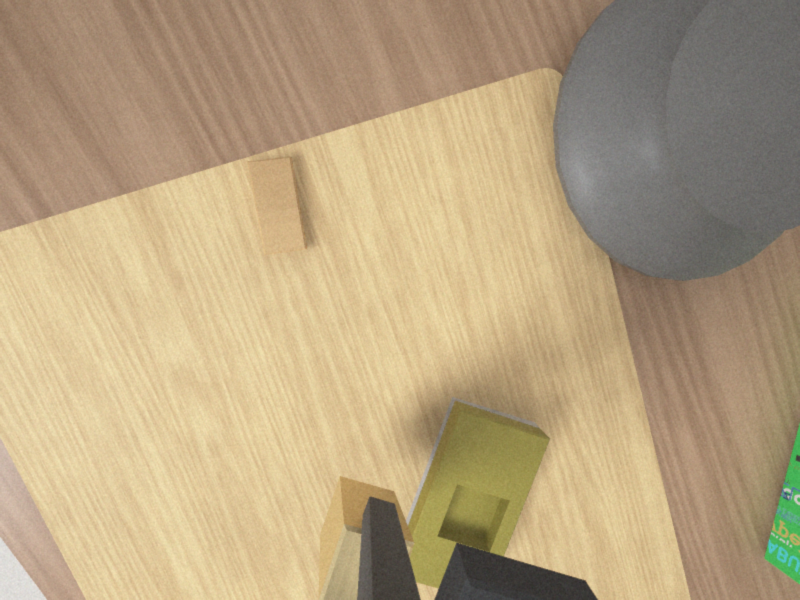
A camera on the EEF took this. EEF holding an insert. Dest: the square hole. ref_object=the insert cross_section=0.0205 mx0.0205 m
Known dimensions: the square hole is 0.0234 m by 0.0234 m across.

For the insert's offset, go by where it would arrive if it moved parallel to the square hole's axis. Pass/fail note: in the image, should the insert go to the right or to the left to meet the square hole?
To the right
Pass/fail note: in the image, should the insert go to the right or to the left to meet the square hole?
To the right
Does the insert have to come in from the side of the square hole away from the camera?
No
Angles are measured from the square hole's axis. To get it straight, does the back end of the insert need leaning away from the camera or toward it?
Away from the camera
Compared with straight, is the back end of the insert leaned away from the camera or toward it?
Toward the camera
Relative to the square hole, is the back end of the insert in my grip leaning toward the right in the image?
Yes
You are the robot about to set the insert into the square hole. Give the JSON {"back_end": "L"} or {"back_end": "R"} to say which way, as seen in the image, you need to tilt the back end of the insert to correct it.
{"back_end": "L"}
